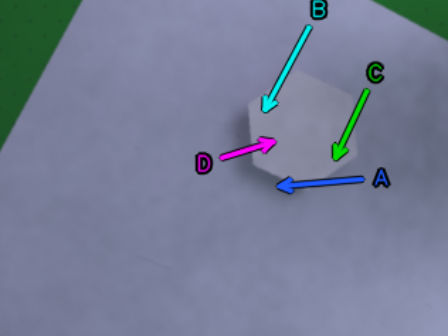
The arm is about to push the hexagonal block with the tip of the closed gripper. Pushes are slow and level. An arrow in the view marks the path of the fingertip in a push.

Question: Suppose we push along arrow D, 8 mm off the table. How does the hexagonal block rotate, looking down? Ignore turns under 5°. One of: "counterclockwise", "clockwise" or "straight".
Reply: straight
